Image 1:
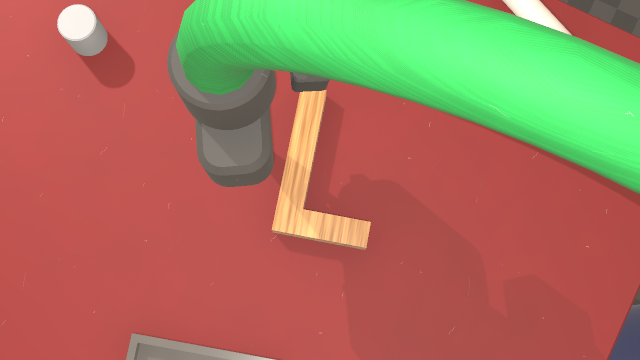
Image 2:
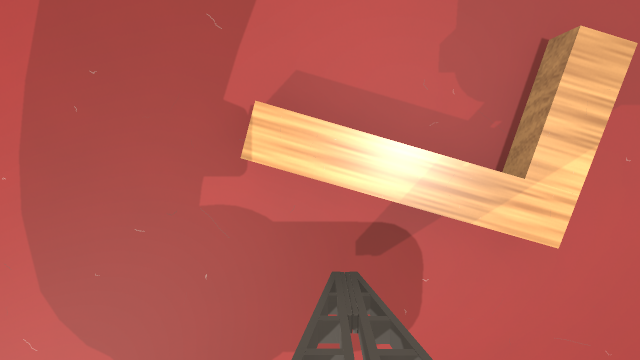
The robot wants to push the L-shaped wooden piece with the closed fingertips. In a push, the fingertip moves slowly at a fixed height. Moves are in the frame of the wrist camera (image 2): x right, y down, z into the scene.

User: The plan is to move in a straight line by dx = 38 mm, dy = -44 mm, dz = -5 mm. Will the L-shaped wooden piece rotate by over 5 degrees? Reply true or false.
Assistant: false

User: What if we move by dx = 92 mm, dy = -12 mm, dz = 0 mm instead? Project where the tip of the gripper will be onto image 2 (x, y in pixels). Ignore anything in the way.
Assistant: (575, 250)

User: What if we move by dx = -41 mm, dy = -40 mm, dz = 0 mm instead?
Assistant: (241, 177)
